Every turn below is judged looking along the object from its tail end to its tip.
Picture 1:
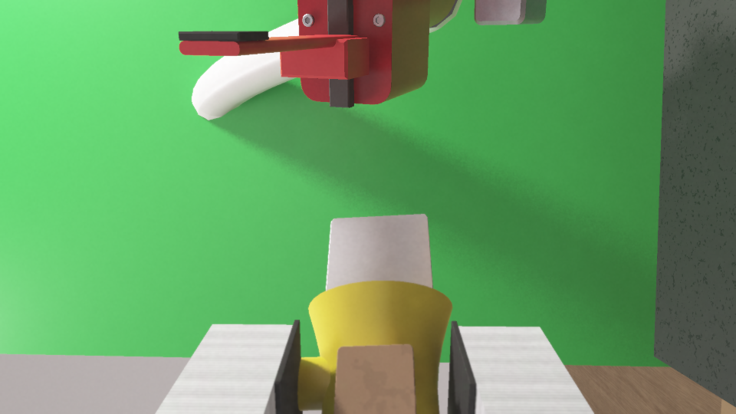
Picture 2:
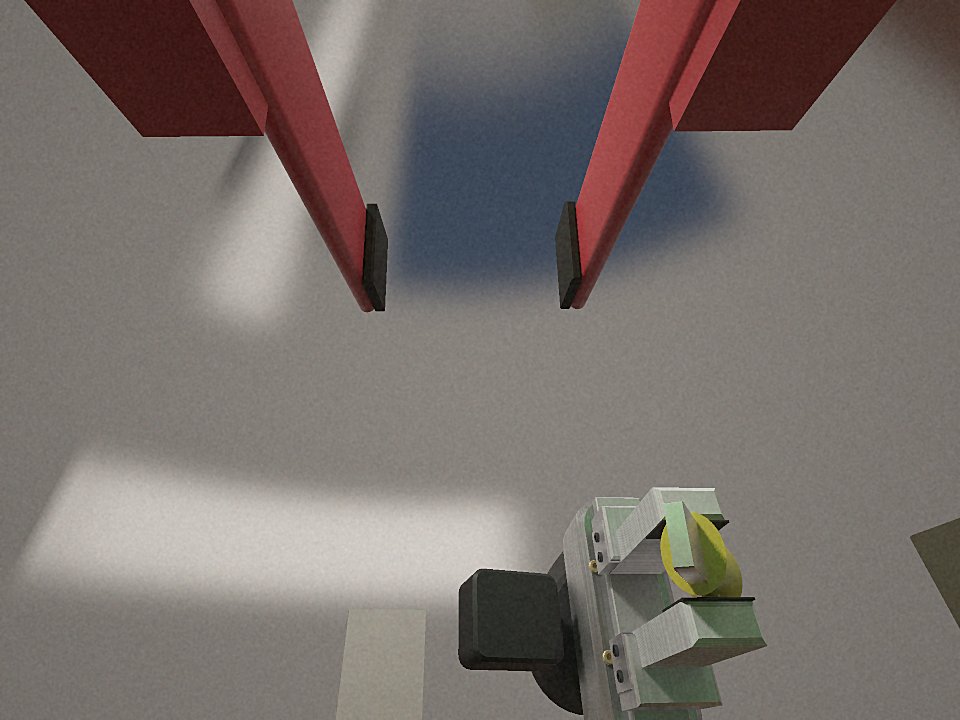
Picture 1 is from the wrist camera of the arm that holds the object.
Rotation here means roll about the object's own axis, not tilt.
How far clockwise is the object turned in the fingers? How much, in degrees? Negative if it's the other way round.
-5
